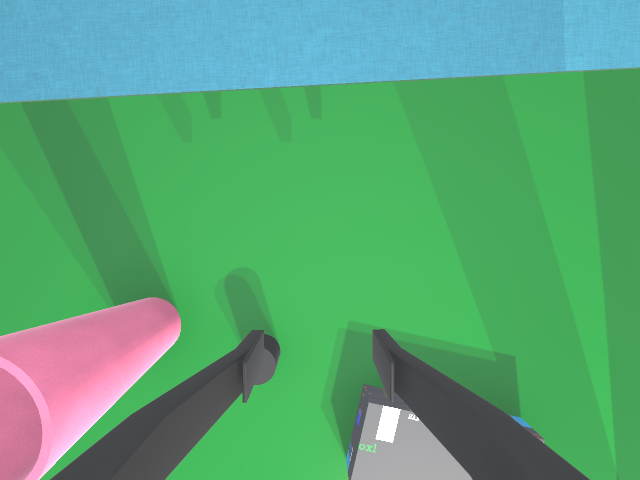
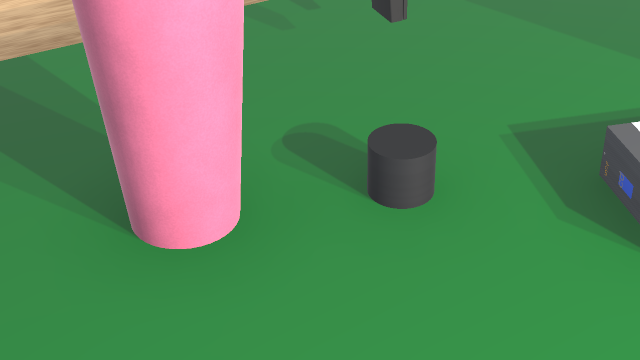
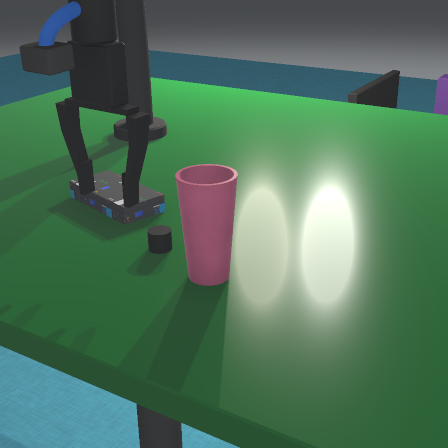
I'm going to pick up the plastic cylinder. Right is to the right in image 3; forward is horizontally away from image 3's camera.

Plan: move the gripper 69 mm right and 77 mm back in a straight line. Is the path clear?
No
